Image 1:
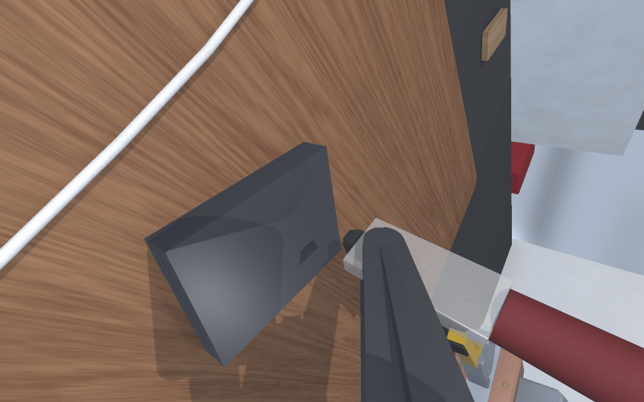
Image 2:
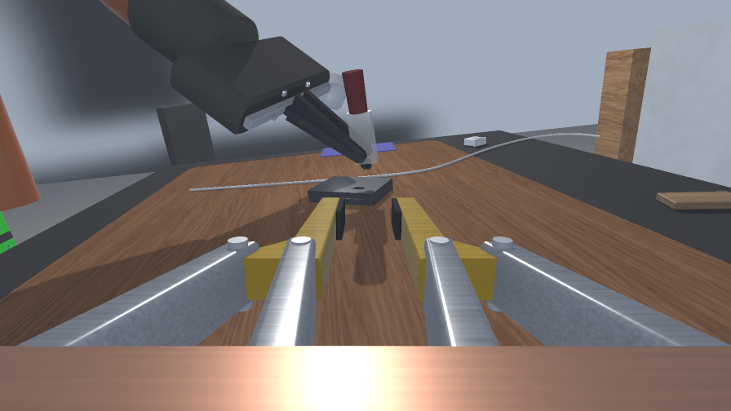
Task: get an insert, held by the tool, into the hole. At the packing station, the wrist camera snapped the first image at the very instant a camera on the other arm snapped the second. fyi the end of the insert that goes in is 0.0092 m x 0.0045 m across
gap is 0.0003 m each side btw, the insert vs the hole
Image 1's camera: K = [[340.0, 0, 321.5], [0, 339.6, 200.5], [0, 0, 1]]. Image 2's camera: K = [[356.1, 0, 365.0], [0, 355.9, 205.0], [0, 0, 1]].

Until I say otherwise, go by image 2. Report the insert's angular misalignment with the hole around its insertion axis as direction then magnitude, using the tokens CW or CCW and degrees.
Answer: CCW 11
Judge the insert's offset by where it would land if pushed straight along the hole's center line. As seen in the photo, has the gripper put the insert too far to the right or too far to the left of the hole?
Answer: It has put it too far to the right.
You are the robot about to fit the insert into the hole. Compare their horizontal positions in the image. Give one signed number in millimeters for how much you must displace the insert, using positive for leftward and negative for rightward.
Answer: +8.4 mm
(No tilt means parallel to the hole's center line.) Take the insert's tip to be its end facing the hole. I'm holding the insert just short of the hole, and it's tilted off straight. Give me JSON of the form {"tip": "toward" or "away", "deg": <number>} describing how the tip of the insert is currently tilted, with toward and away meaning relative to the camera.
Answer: {"tip": "away", "deg": 8}
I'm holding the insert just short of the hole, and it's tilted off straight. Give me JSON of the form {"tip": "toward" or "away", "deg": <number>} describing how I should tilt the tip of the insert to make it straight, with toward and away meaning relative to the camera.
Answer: {"tip": "toward", "deg": 8}
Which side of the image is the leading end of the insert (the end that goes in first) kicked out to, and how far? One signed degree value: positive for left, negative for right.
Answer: -4°
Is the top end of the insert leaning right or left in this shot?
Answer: Left.
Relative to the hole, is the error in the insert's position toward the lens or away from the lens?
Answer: Away from the lens
